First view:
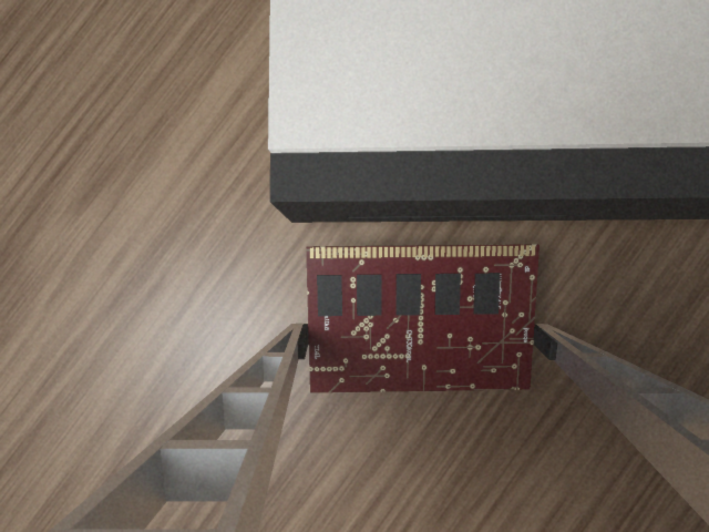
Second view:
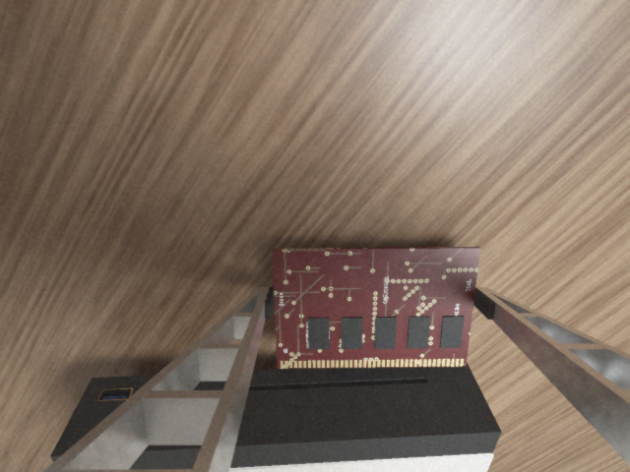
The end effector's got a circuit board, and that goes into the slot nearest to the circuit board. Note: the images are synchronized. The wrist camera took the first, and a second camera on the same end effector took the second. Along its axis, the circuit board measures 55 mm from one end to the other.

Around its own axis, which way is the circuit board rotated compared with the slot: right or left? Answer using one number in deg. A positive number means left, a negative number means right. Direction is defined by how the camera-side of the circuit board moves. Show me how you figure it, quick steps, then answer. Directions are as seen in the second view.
Across its leading end, its midline runs from [281, 367] to [460, 365]
Matched to the slot, that would run from [281, 370] to [459, 362]
So it's rolled about 3° left
Answer: 3
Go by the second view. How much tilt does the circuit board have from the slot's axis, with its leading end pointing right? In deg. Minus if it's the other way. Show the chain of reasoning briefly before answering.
Leading end at [371, 366]
50 mm back along its center line: [375, 259]
If it were straight, that would be at [382, 274]
The difference has a component of 6.6 px left
At about 2.64 px/mm, that's 6.6 / 2.64 = 2.5 mm
Its rear end leans asin(2.5 / 50) = 3° that way, so its leading end points right
Answer: 3
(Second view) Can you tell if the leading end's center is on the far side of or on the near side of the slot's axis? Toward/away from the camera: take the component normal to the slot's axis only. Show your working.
The second view: leading end at [371, 366], slot at [336, 384]
The first view: leading end at [422, 245], slot at [465, 216]
Let g be the gap along the axis, d the offset away from the second view's camera, and s the offset to the right in the second view
s ≈ 14.6 mm
In the second view it looks 8.3 mm out along the axis: 0.62 g + 0.79 d - 0.05 s = 8.3
In the first view it looks 9.4 mm out along the axis: 0.98 g + 0.16 d - 0.07 s = 9.4
Solving: g = 10.1 mm, d = 3.5 mm
Answer: Far side
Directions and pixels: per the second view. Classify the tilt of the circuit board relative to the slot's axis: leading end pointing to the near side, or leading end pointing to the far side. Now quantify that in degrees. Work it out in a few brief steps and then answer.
Leading end at [371, 366]
50 mm back along its center line: [375, 259]
If it were straight, that would be at [382, 274]
The difference has a component of 17.8 px to the far side
At about 1.49 px/mm, that's 17.8 / 1.49 = 11.9 mm
Its rear end leans asin(11.9 / 50) = 14° that way, so its leading end points to the near side
Answer: Near side, 14°
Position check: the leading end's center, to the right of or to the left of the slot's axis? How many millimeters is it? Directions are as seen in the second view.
Right, 14.6 mm
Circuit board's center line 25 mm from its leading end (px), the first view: [421, 313]
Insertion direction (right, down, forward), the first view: [0.00, -1.00, 0.07]
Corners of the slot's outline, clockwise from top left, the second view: [245, 386], [424, 377], [425, 382], [245, 390]
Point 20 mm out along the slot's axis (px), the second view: [337, 352]
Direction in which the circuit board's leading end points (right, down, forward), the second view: [0.01, 0.96, 0.29]
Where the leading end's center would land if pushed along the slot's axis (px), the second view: [369, 382]
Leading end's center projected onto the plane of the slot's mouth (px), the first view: [422, 217]
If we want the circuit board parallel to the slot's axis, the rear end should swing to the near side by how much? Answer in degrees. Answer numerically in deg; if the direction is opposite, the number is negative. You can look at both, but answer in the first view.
14
